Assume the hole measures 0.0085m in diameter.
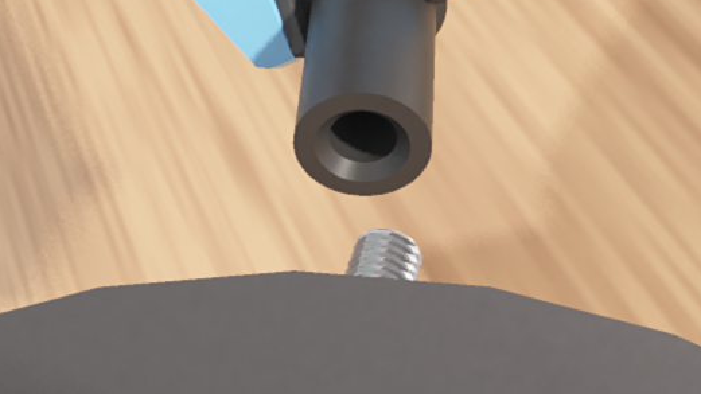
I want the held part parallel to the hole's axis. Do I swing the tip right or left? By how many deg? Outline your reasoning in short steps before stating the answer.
Tip at [388, 251]
10 mm back along its center line: [368, 317]
If it were straight, that would be at [384, 320]
The difference has a component of 16.3 px left
At about 9.36 px/mm, that's 16.3 / 9.36 = 1.7 mm
Its tail end leans asin(1.7 / 10) = 10° that way, so its tip points right
So: Left, 10°
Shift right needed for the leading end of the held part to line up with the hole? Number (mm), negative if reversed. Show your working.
Tip at [388, 251], hole at [362, 146]
Gap along the axis ≈ 17.3 mm
Pushed straight in, it lands at [395, 147]
Its miss has a component of 33.0 px right
Scale that way ≈ 8.22 px/mm
Offset = 33.0 / 8.22 = 4.0 mm
So: -4.0
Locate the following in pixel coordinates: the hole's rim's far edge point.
[360, 171]
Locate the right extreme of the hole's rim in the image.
[396, 148]
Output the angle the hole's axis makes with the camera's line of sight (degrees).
43°
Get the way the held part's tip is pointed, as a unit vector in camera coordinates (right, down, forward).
[0.28, -0.73, 0.62]
